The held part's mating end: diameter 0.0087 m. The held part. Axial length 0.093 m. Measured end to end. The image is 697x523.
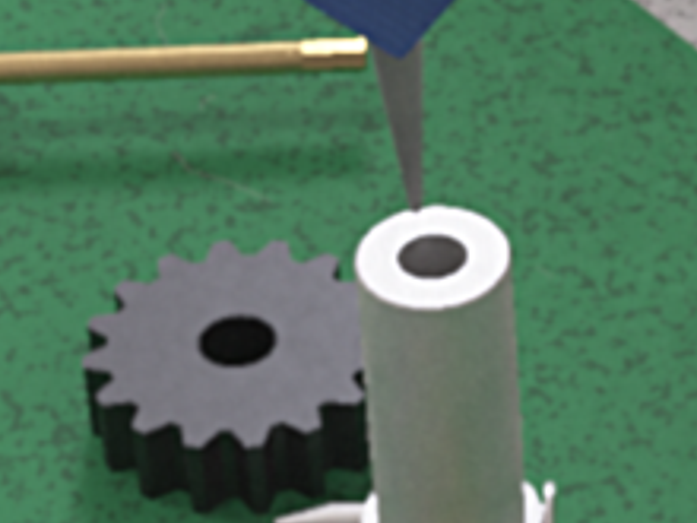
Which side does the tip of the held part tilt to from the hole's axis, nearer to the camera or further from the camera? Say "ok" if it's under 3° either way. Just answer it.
Further
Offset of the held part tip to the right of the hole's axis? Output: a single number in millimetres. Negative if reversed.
-1.6
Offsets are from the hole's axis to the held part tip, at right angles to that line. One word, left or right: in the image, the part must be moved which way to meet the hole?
right
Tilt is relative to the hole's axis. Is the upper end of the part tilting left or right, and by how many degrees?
Left, 2 degrees
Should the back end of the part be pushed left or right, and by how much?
Right, 2°
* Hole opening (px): (432, 256)
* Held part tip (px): (416, 208)
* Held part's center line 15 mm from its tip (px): (407, 133)
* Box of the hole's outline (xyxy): [396, 232, 468, 280]
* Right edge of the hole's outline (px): (469, 253)
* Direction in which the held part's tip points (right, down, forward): [0.04, 0.66, 0.75]
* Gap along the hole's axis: 7.8 mm
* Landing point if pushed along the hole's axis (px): (419, 254)
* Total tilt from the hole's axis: 11°
